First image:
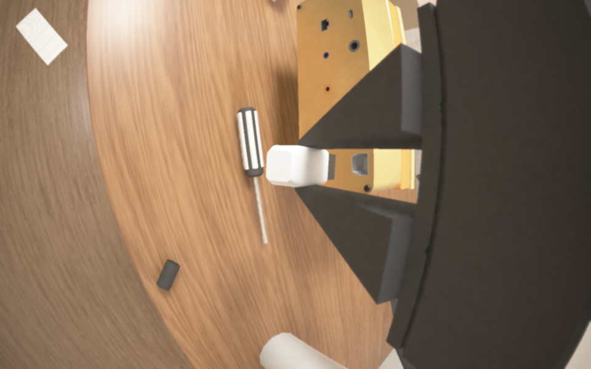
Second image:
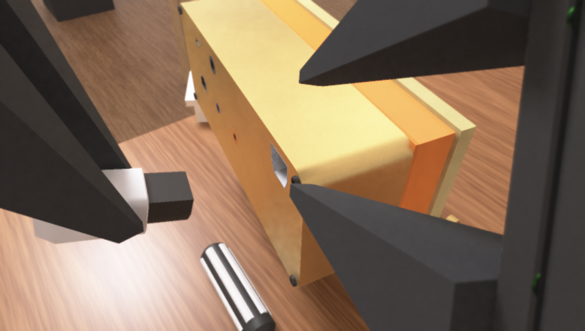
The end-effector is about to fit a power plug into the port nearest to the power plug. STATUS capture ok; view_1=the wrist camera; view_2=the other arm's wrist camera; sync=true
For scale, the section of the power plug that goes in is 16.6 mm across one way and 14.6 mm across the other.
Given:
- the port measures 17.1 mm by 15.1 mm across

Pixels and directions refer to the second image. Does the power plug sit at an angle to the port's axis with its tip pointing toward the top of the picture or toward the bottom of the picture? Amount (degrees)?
Down, 12.8°
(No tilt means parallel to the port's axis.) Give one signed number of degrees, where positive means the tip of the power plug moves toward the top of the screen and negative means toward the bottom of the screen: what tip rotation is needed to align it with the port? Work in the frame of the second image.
12.8
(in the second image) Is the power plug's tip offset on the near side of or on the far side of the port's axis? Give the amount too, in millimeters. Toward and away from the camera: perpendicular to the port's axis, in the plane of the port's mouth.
Far side, 0.1 mm
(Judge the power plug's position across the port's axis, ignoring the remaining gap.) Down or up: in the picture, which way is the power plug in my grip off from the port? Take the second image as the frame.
down
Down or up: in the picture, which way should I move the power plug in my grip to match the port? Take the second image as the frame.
up
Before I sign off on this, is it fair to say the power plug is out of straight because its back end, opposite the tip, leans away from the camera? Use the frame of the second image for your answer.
No
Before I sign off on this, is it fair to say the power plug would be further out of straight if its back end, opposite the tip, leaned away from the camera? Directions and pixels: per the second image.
No
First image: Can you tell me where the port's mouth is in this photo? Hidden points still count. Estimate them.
(359, 164)
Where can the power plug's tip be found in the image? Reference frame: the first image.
(325, 166)
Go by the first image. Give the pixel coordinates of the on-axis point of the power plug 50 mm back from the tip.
(282, 165)
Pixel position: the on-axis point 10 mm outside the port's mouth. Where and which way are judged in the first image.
(352, 164)
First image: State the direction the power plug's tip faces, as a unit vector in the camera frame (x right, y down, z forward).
[0.53, -0.06, 0.85]
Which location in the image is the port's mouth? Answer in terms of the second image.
(279, 167)
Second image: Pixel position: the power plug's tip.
(187, 197)
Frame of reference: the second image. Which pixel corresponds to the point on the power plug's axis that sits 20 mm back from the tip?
(136, 201)
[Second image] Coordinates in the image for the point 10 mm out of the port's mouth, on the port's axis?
(258, 173)
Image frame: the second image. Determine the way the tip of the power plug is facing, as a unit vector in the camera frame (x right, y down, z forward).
[0.88, -0.04, 0.46]
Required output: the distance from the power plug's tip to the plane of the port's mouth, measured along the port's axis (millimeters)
41.9 mm
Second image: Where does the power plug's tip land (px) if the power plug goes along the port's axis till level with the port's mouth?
(279, 169)
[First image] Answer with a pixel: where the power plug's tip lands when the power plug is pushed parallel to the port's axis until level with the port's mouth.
(359, 164)
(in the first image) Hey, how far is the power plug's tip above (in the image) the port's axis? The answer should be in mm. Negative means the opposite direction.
-0.5
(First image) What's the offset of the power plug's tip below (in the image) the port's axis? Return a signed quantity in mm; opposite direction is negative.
0.5
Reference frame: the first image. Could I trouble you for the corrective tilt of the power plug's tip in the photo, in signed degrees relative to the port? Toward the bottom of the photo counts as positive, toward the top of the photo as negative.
-1.7°
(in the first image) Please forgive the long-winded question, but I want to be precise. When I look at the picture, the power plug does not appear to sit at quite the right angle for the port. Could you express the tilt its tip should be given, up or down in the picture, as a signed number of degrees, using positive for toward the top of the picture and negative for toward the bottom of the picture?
+1.7°
